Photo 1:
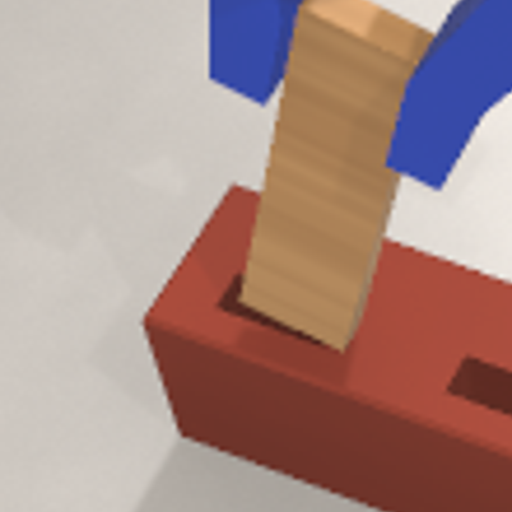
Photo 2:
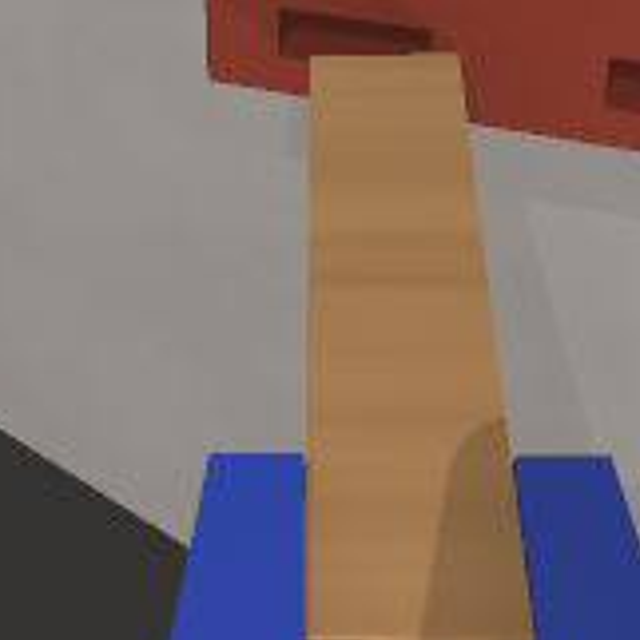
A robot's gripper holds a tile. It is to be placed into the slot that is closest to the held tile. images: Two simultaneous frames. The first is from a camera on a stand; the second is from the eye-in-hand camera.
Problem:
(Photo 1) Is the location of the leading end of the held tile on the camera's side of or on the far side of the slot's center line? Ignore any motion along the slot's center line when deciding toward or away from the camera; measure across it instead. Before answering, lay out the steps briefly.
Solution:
Photo 1: tip at (300, 313), slot at (280, 309)
Photo 2: tip at (383, 74), slot at (353, 43)
Let g be the gap along the axis, d the offset away from photo 1's camera, and s the offset to the right in photo 1
s ≈ 2.6 mm
In photo 1 it looks -1.2 mm out along the axis: 0.56 g + 0.83 d = -1.2
In photo 2 it looks 1.8 mm out along the axis: 0.6 g - 0.43 d - 0.68 s = 1.8
Solving: g = 3.3 mm, d = -3.7 mm
Answer: Camera's side
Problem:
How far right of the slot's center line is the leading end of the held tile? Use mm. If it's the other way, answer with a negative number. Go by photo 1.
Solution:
+2.6
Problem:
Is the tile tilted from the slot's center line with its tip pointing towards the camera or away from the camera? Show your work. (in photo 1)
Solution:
Tip at (300, 313)
50 mm back along its center line: (343, 133)
If it were straight, that would be at (248, 103)
The difference has a component of 42.3 px towards the camera
At about 6.08 px/mm, that's 42.3 / 6.08 = 7.0 mm
Its rear end leans asin(7.0 / 50) = 8° that way, so its tip points away from the camera
Answer: Away
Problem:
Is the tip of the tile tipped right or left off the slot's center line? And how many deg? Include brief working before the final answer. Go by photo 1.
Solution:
Tip at (300, 313)
50 mm back along its center line: (343, 133)
If it were straight, that would be at (248, 103)
The difference has a component of 83.8 px right
At about 7.83 px/mm, that's 83.8 / 7.83 = 10.7 mm
Its rear end leans asin(10.7 / 50) = 12° that way, so its tip points left
Answer: Left, 12°
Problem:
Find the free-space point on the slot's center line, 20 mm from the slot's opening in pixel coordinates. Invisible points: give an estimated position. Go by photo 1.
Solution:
(260, 231)
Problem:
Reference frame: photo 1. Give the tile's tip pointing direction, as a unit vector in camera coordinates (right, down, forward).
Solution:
[-0.30, 0.48, 0.83]
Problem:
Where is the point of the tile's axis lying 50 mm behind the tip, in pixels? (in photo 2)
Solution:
(402, 399)
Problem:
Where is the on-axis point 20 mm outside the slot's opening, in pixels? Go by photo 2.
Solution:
(307, 148)
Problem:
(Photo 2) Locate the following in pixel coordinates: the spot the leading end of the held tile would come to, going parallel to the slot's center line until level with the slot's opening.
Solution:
(390, 57)
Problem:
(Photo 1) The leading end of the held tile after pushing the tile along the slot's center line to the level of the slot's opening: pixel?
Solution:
(303, 325)
